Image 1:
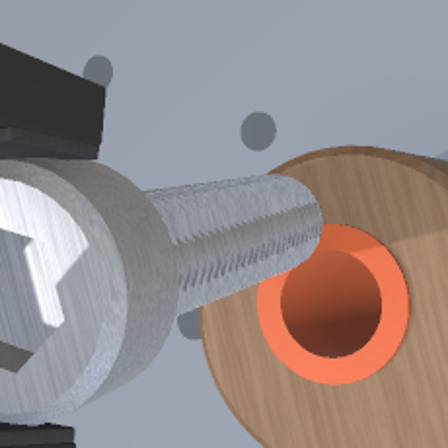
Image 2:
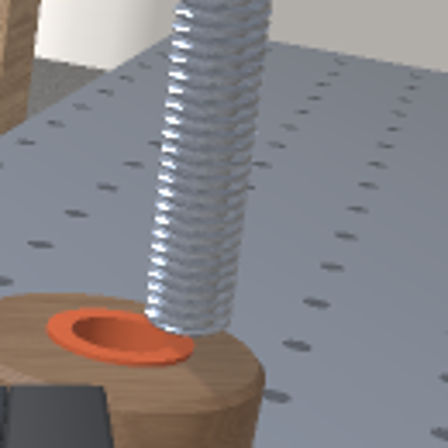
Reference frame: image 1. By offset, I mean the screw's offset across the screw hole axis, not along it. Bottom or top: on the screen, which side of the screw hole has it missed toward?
top

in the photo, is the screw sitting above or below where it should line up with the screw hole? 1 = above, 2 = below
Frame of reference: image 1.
1

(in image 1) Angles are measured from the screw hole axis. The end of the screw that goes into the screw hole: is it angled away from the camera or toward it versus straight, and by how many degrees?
Away from the camera, 8°

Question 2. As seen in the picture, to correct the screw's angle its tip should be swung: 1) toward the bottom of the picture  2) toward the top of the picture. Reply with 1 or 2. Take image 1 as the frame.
1

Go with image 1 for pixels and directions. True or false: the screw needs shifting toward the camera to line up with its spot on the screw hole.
True
